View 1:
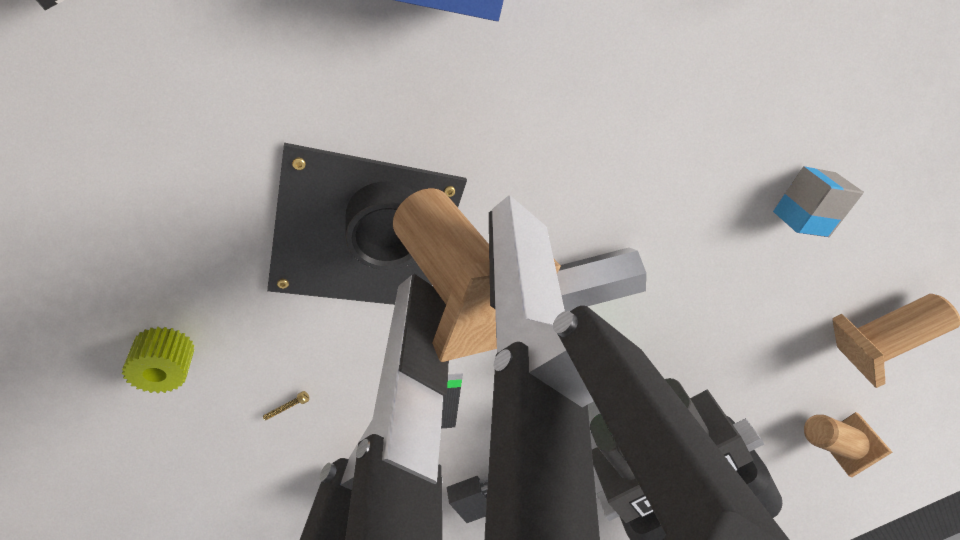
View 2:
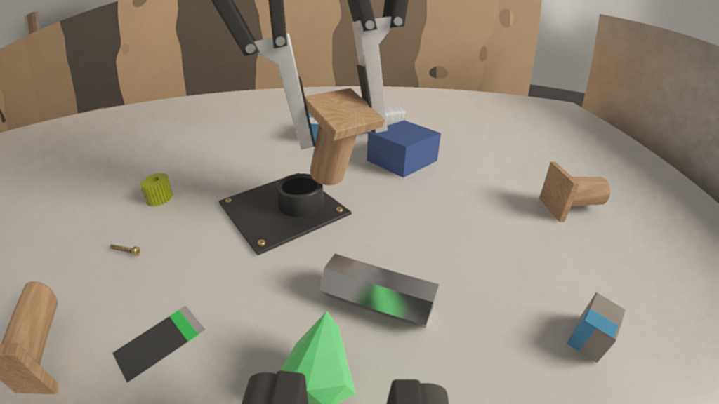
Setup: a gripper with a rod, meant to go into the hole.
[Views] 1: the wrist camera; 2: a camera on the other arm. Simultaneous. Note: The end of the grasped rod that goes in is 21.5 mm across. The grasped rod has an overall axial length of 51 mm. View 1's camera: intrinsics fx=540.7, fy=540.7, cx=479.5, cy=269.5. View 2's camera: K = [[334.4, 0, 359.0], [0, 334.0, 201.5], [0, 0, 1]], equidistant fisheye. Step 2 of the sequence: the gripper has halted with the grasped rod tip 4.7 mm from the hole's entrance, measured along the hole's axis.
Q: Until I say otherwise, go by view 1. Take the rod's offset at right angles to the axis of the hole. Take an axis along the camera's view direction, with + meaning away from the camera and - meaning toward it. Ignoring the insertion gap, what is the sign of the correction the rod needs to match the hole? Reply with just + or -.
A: +

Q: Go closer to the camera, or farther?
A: Farther.

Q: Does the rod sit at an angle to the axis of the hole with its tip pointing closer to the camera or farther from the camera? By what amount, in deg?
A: closer, 8°

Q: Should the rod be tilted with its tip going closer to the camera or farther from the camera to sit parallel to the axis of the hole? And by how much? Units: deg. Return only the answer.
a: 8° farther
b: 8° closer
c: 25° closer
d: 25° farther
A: a

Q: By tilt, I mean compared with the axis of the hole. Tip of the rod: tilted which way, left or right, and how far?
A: 20° to the left
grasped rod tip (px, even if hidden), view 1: [419, 212]
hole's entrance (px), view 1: [388, 238]
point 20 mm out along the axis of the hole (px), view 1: [391, 273]
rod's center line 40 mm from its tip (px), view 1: [479, 288]
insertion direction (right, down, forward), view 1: [-0.19, -0.62, 0.76]
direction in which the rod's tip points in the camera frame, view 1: [-0.51, -0.63, 0.59]
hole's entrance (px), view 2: [299, 184]
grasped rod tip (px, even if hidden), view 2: [326, 174]
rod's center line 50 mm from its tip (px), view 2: [343, 109]
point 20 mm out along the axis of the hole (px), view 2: [297, 155]
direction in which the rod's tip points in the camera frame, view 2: [-0.24, 0.62, 0.74]
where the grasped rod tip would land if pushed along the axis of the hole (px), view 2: [326, 181]
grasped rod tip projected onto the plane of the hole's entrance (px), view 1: [418, 205]

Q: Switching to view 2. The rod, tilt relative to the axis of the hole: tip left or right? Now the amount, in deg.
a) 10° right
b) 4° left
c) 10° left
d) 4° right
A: c

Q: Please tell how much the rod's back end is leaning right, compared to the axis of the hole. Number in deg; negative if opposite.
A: +10

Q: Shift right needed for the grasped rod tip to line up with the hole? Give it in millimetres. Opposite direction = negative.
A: -17
